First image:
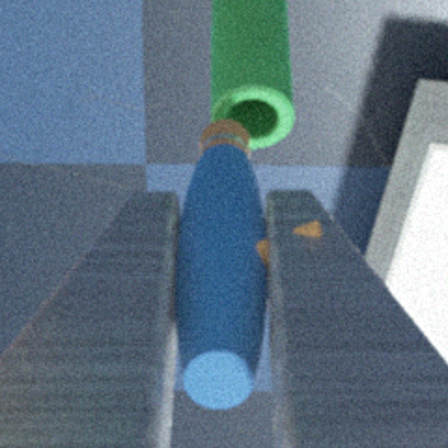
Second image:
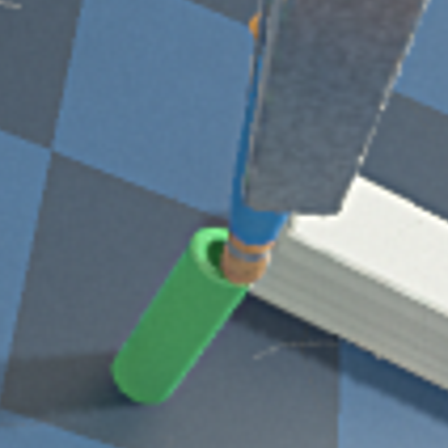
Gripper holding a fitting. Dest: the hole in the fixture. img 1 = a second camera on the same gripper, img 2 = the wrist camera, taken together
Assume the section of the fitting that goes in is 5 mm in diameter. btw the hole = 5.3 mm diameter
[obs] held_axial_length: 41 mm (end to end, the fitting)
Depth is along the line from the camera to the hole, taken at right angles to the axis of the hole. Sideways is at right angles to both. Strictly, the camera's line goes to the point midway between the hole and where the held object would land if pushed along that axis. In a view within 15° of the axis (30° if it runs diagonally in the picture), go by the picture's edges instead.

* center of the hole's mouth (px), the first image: (252, 119)
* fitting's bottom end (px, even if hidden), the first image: (225, 135)
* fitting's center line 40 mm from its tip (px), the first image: (218, 369)
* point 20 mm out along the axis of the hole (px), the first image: (256, 264)
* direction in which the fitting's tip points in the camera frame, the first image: [0.01, -0.40, 0.92]
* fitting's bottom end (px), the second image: (240, 274)
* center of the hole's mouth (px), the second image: (226, 255)
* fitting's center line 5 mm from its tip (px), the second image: (249, 242)
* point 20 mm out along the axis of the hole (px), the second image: (315, 126)
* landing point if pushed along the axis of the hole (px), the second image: (237, 277)
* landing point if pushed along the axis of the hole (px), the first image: (225, 131)
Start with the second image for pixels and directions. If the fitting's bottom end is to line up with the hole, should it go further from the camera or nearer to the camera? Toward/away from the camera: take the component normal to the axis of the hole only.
further
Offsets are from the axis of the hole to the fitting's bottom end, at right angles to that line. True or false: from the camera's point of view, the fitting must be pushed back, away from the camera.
True
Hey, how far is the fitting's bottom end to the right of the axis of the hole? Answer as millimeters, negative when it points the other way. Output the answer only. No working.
2.5
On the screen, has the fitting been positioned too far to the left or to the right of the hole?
It has been positioned too far to the right.
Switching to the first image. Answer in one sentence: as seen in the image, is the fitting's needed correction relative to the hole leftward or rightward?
Its needed correction is rightward.
